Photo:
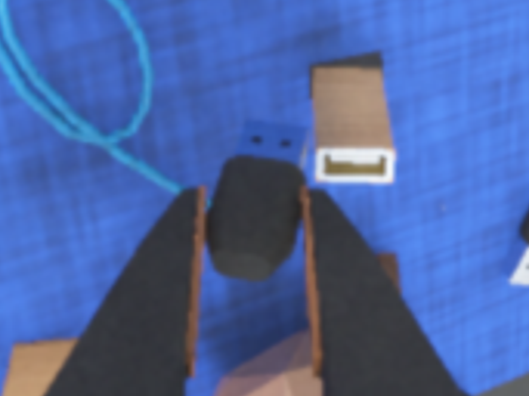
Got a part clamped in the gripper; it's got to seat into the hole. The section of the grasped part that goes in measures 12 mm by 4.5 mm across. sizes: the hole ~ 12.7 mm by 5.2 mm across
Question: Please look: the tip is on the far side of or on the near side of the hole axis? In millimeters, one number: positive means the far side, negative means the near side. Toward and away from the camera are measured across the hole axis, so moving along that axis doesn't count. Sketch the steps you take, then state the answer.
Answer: Tip at (276, 132), hole at (354, 165)
Gap along the axis ≈ 5.8 mm
Pushed straight in, it lands at (277, 112)
Its miss has a component of 54.4 px to the near side
Scale that way ≈ 4.28 px/mm
Offset = 54.4 / 4.28 = 12.7 mm
=> -12.7
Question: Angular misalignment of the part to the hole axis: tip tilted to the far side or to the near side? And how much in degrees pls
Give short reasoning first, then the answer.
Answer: Tip at (276, 132)
30 mm back along its center line: (243, 255)
If it were straight, that would be at (273, 258)
The difference has a component of 2.0 px to the near side
At about 5.14 px/mm, that's 2.0 / 5.14 = 0.4 mm
Its tail end leans asin(0.4 / 30) = 1° that way, so its tip points to the far side
=> far side, 1°
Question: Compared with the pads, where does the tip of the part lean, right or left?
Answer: right
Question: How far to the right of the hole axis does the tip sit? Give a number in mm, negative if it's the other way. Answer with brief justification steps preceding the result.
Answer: Tip at (276, 132), hole at (354, 165)
Gap along the axis ≈ 5.8 mm
Pushed straight in, it lands at (277, 112)
Its miss has a component of 75.4 px left
Scale that way ≈ 5.11 px/mm
Offset = 75.4 / 5.11 = 14.8 mm
=> -14.8
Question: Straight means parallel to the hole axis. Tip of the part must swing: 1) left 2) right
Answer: 1
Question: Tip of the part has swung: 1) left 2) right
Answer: 2
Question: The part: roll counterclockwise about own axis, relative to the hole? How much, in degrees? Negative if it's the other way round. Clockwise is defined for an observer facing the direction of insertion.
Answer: 0
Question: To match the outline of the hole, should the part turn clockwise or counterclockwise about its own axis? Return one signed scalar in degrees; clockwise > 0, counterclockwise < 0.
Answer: 0
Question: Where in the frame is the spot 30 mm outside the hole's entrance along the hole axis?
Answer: (367, 290)
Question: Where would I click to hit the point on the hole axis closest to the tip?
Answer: (357, 186)
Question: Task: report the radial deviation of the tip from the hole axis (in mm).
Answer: 19.5 mm
